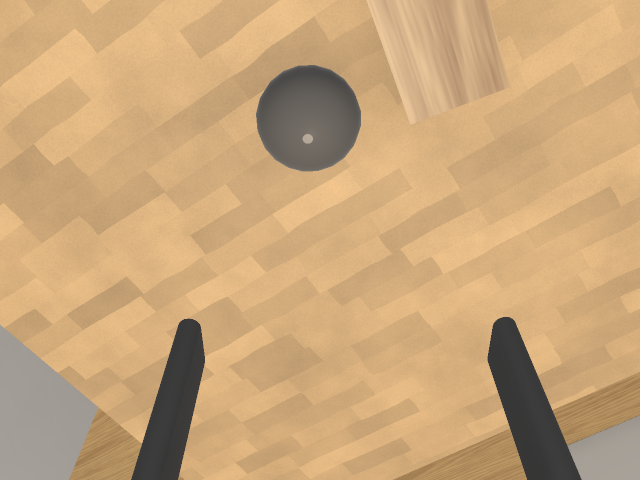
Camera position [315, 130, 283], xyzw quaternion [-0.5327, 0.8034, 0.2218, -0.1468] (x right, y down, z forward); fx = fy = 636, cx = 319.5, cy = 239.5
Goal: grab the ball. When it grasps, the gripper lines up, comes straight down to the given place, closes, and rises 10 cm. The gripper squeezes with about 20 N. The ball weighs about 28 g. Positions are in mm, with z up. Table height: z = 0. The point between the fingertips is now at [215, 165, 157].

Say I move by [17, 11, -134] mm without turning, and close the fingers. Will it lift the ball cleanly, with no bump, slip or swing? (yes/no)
yes
